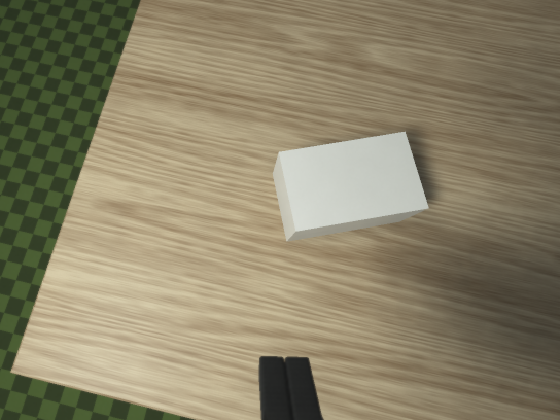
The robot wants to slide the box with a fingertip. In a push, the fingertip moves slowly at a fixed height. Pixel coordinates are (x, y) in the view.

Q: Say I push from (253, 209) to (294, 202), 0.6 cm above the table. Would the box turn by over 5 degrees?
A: No
